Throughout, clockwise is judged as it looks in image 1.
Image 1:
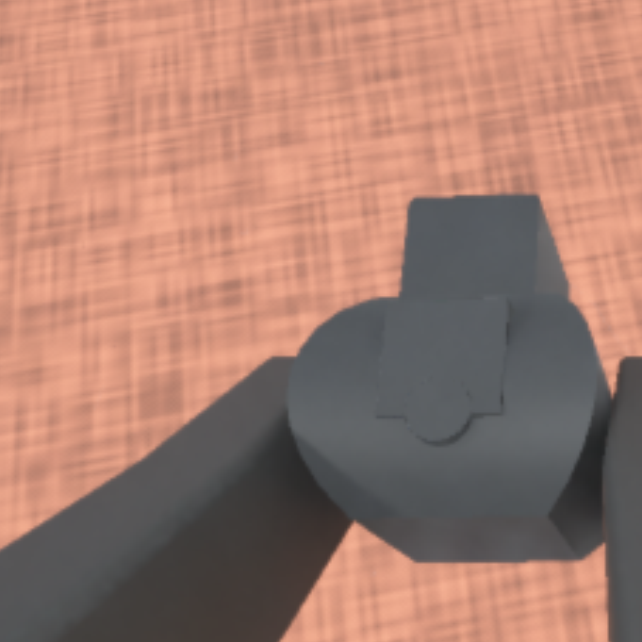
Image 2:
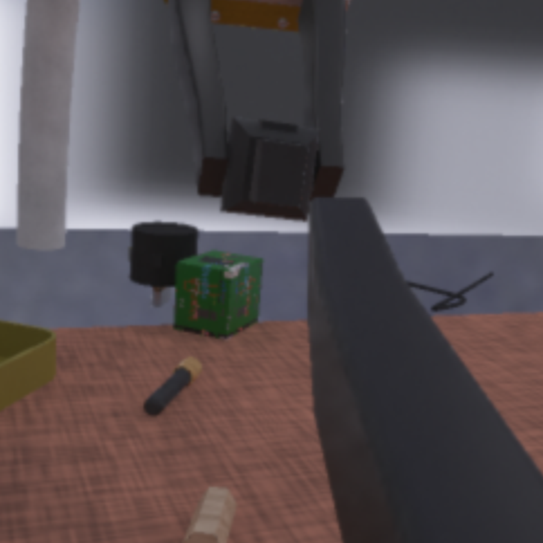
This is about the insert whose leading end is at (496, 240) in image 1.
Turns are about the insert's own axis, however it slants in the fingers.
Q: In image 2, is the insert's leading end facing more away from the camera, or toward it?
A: toward

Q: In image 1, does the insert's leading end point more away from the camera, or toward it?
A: away
